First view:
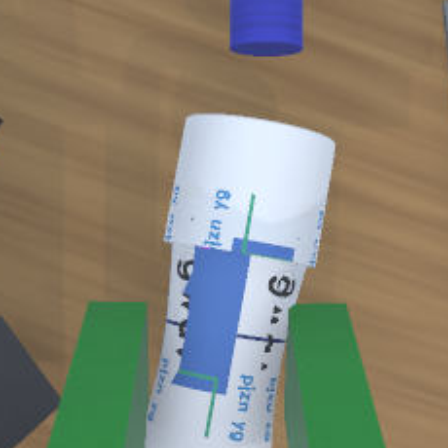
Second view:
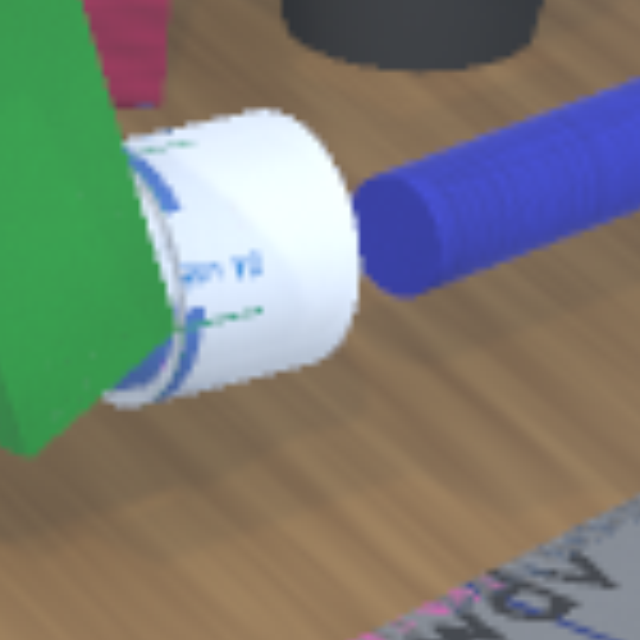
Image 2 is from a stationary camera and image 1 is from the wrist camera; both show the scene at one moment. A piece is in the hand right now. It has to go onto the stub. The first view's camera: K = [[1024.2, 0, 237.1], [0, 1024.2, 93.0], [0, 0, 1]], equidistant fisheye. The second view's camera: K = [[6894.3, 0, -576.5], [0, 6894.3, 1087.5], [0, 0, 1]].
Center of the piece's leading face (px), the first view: (261, 130)
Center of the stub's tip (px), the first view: (266, 49)
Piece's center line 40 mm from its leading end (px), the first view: (216, 382)
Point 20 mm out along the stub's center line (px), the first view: (266, 171)
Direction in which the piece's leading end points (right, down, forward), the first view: [0.17, -0.97, 0.18]
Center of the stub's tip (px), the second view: (394, 236)
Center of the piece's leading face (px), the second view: (284, 237)
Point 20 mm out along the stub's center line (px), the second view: (243, 293)
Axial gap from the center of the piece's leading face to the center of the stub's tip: 13.8 mm
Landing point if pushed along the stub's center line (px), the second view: (388, 198)
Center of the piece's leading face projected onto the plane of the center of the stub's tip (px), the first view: (261, 44)
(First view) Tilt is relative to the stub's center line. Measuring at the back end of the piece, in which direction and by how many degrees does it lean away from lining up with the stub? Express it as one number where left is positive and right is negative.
+10°
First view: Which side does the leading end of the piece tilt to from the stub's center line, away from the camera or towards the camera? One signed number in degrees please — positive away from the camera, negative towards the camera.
+1
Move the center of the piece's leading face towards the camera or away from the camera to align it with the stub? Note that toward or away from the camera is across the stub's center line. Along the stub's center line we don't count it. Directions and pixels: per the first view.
Away
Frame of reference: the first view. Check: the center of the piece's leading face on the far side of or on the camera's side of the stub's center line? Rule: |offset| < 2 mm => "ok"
Camera's side
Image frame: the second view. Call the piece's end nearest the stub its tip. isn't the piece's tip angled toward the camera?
yes
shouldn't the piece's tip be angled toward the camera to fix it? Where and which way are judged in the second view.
no
